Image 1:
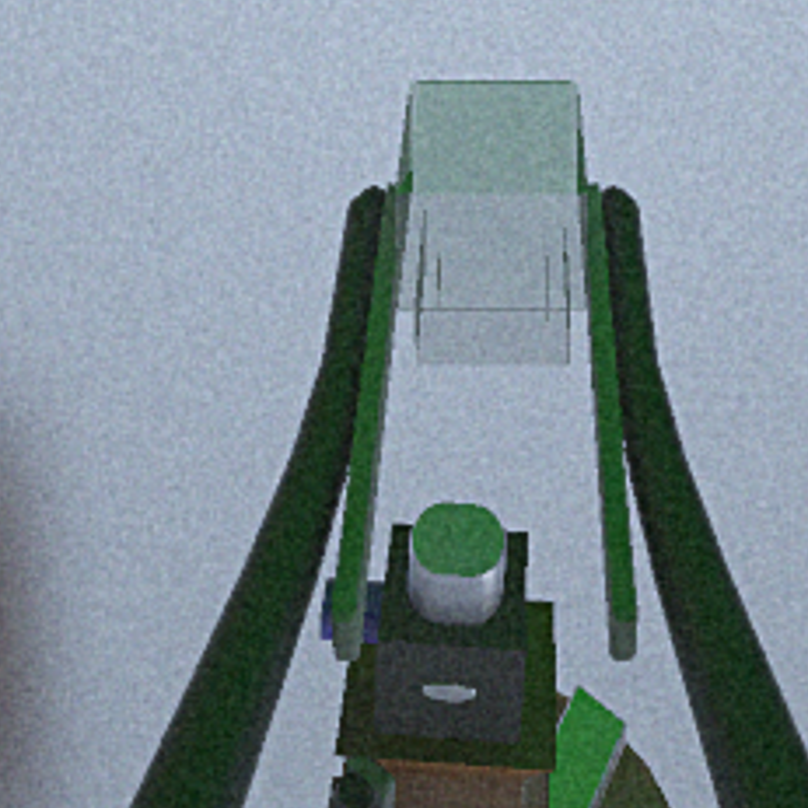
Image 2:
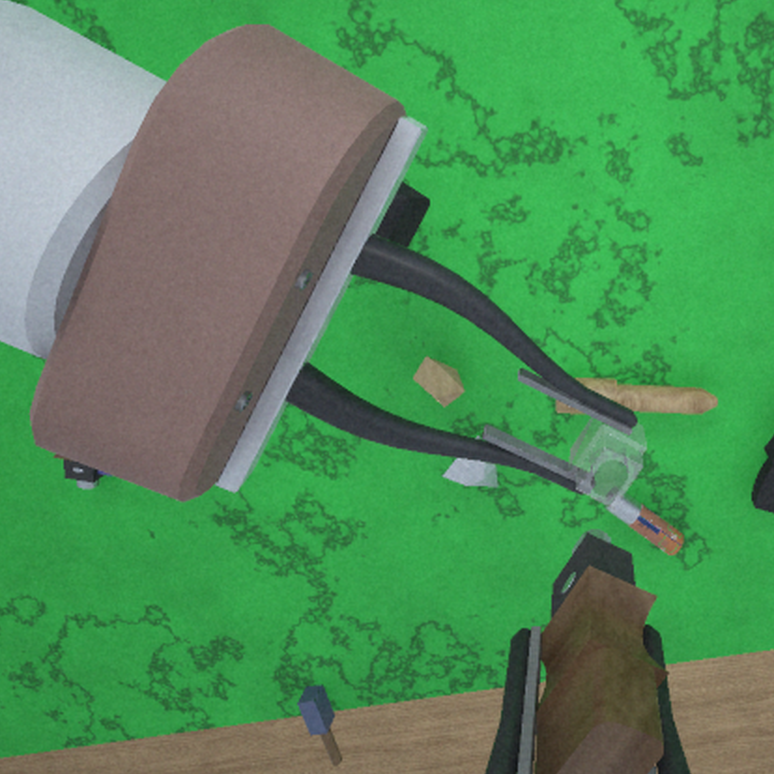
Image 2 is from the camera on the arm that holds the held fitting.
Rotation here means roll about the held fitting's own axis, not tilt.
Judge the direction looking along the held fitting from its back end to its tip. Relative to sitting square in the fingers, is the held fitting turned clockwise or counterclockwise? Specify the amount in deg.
Clockwise, 31°

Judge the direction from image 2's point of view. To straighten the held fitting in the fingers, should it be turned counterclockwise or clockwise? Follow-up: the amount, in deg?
Counterclockwise, 31°

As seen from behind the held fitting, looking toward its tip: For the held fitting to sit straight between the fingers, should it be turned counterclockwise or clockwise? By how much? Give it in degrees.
Counterclockwise, 31°
